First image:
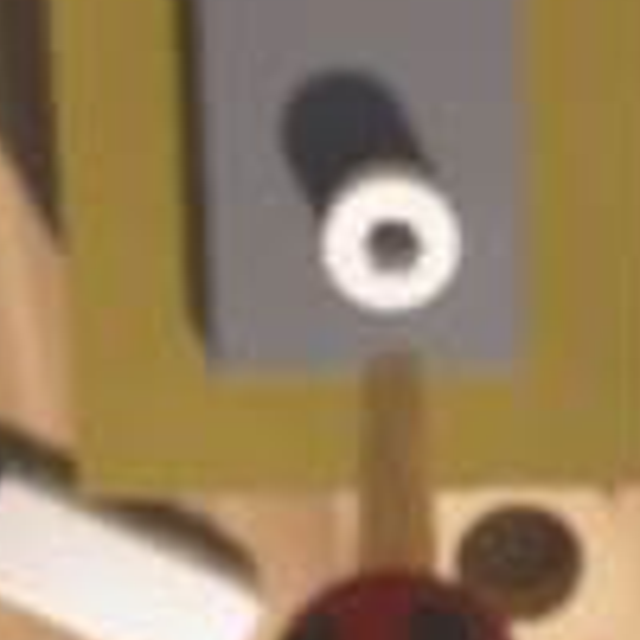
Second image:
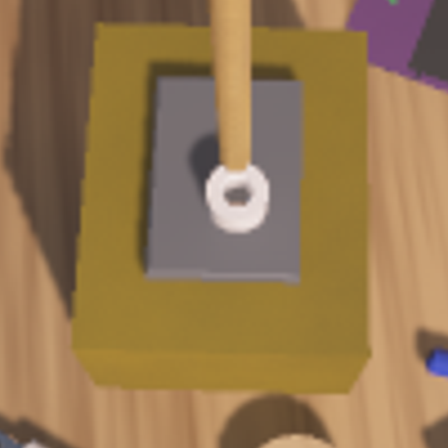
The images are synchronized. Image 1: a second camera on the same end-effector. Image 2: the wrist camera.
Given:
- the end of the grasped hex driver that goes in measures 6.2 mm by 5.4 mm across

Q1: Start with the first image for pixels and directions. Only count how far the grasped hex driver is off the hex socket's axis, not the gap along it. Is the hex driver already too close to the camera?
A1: No

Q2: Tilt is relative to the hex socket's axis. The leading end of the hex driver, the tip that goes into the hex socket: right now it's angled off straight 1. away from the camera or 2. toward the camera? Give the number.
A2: 1

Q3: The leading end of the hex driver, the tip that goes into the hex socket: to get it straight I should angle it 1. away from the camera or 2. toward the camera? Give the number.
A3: 2

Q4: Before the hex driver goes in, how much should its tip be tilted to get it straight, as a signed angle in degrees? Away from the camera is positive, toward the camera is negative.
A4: -3.9°
